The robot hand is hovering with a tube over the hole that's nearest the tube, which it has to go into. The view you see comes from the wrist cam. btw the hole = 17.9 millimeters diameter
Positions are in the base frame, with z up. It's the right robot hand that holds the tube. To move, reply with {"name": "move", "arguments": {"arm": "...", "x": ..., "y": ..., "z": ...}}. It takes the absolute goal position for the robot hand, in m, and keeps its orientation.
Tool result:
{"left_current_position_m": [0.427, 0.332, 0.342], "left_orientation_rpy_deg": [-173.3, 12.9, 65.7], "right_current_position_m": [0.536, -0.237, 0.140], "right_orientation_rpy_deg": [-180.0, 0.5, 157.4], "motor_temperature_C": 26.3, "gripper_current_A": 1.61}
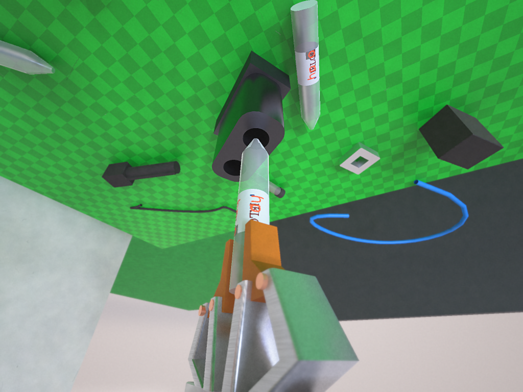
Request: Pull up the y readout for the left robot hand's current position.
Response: 0.332 m
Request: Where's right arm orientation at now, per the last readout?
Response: [-180.0, 0.5, 157.4]
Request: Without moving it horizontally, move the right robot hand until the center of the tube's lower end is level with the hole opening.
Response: {"name": "move", "arguments": {"arm": "right", "x": 0.536, "y": -0.237, "z": 0.138}}
